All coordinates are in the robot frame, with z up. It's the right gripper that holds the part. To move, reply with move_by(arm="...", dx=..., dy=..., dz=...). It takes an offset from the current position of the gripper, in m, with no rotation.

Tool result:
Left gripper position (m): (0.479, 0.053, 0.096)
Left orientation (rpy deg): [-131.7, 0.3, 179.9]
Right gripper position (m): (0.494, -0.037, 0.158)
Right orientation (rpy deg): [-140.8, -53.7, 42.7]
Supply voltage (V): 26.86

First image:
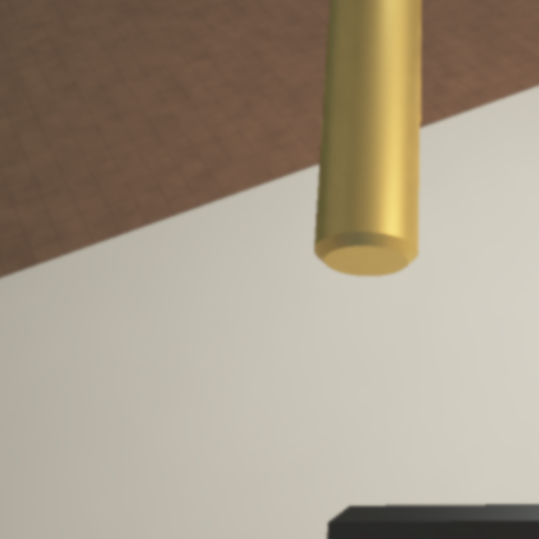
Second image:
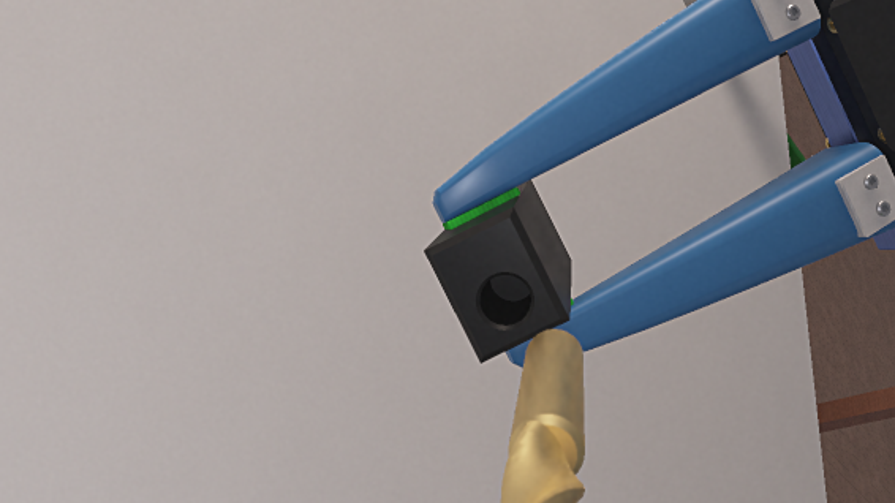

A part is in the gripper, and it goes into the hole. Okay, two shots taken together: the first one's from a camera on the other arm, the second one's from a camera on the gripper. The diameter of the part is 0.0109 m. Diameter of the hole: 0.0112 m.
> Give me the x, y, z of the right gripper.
(0.494, -0.037, 0.158)

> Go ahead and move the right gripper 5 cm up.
move_by(arm="right", dx=0.000, dy=0.000, dz=0.050)

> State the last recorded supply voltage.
26.86 V
